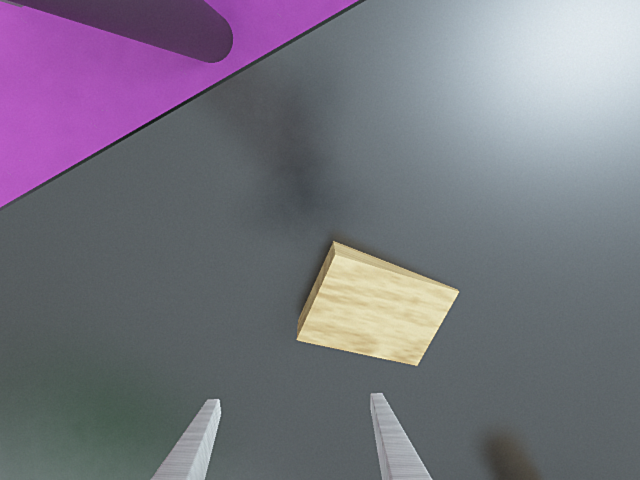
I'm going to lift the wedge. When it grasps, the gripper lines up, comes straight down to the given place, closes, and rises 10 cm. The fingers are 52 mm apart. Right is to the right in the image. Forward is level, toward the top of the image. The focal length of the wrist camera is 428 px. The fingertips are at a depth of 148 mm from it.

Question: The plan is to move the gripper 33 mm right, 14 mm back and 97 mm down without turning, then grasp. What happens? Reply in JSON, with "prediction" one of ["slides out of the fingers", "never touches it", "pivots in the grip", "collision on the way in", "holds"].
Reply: {"prediction": "collision on the way in"}

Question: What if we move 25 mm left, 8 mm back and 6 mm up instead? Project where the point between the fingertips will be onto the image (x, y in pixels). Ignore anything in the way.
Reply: [220, 434]

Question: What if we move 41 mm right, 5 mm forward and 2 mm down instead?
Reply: [414, 384]

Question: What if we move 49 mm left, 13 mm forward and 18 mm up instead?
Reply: [125, 411]

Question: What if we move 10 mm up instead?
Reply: [294, 425]

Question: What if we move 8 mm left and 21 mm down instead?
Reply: [276, 367]

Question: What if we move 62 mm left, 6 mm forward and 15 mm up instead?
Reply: [90, 422]
